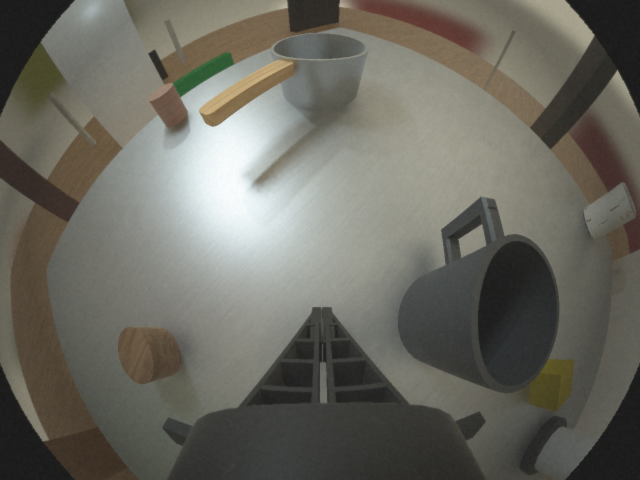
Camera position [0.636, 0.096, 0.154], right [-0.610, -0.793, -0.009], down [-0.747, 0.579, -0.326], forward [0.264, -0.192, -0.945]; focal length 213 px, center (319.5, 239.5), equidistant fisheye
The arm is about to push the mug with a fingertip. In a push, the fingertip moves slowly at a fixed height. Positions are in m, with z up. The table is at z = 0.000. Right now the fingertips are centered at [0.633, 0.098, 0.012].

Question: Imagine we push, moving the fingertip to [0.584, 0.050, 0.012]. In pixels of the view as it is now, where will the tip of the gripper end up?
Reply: [420, 324]

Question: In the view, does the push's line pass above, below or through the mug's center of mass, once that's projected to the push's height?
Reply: Below it

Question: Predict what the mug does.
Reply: It slides, and turns counterclockwise by about 25° (seen from above).
